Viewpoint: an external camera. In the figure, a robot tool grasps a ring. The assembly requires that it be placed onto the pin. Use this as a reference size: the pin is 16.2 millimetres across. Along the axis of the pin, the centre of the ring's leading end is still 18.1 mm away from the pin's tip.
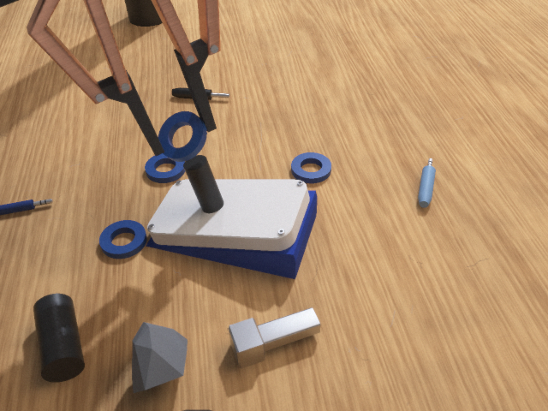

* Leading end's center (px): [184, 138]
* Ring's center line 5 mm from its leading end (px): [180, 135]
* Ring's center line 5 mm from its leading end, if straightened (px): [181, 131]

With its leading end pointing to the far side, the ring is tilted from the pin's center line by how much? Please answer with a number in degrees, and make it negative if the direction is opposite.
26

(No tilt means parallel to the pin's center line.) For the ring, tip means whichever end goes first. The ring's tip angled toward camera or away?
away

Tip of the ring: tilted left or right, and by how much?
Right by 18°
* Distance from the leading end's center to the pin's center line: 2.7 mm
